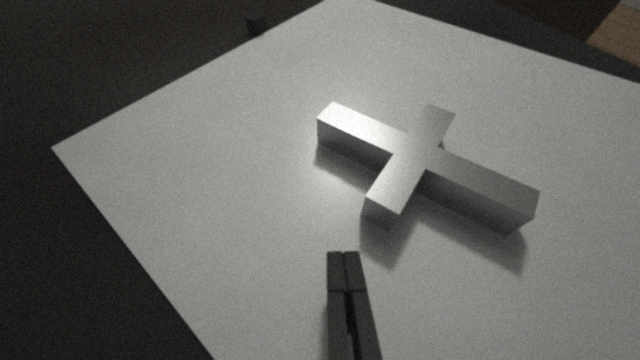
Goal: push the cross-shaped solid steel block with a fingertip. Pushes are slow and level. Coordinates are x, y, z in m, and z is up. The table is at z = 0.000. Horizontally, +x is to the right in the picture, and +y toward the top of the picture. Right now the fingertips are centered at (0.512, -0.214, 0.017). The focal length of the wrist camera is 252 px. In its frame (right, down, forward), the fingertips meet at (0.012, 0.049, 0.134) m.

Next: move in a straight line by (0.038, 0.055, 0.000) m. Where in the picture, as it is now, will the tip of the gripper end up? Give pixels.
(396, 185)

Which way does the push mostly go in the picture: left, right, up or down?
up

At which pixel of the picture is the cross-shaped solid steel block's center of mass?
(410, 162)

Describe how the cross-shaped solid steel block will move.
It slides along with almost no turn.
